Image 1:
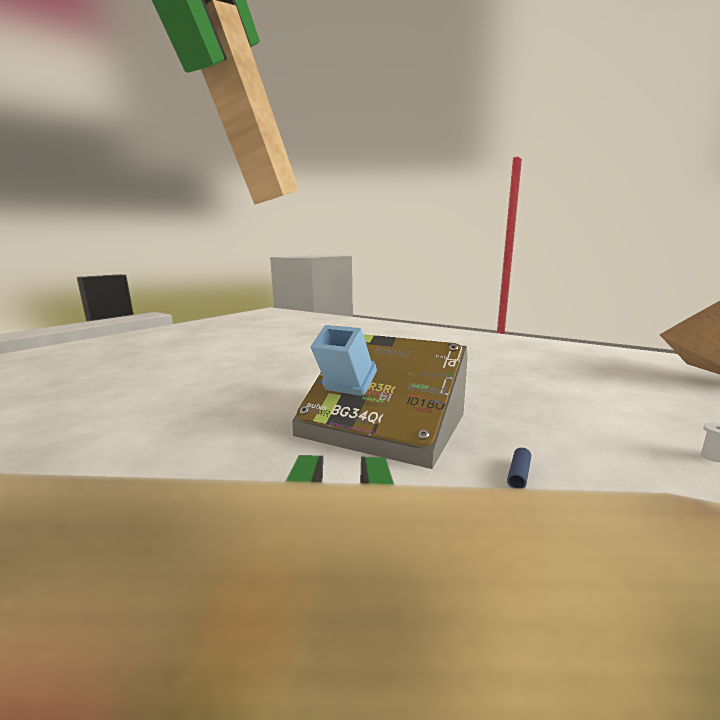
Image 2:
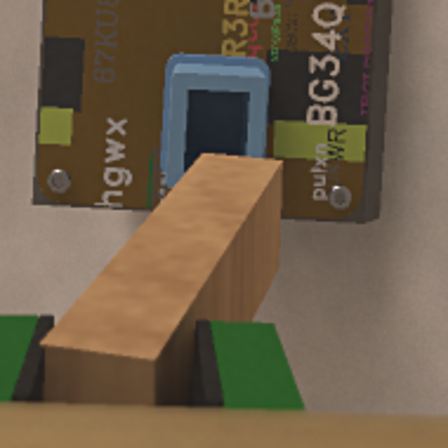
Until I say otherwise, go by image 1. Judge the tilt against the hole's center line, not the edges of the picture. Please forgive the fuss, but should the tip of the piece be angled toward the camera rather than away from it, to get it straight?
No
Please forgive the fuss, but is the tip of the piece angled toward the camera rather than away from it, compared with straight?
Yes
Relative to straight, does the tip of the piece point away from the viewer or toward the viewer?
toward
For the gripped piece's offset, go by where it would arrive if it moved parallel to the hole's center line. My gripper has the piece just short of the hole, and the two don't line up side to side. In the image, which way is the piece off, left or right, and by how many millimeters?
Left, 3.3 mm
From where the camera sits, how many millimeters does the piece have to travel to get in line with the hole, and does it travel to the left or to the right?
3.3 mm, to the right
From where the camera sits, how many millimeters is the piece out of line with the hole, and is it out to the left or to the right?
3.3 mm, to the left
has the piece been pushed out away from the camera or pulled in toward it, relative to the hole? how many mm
pulled in toward the camera, 0.9 mm
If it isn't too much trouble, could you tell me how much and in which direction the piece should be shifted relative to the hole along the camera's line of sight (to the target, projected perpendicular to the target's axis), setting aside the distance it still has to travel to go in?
0.9 mm away from the camera
